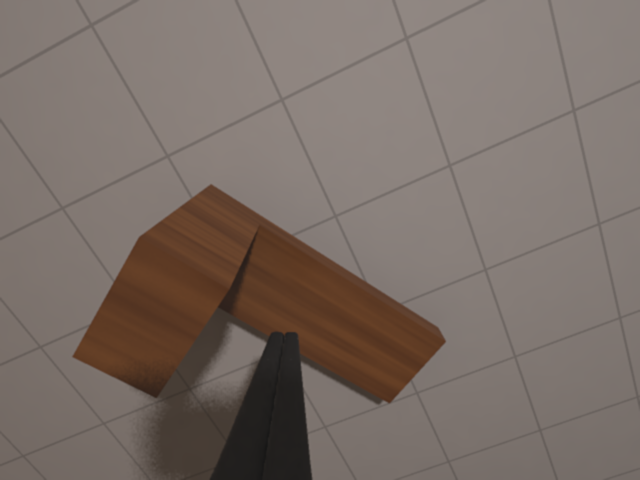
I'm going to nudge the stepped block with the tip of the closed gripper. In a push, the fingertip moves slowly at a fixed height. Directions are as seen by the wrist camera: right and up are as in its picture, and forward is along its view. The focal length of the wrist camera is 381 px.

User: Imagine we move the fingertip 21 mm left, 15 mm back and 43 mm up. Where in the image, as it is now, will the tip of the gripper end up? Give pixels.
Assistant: (216, 231)

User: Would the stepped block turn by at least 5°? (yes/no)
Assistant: yes
